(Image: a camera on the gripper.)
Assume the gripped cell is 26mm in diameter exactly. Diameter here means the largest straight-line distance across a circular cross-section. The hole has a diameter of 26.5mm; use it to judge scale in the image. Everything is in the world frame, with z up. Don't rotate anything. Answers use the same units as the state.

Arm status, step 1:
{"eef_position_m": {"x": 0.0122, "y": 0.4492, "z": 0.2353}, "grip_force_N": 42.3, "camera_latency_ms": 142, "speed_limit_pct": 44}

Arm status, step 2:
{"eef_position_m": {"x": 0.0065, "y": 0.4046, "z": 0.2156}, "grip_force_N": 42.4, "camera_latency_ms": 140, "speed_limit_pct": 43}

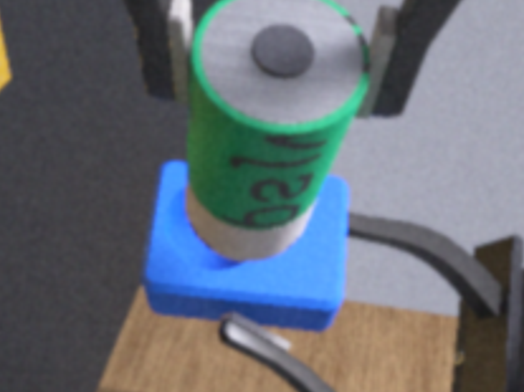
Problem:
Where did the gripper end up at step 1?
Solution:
{"x": 0.0122, "y": 0.4492, "z": 0.2353}
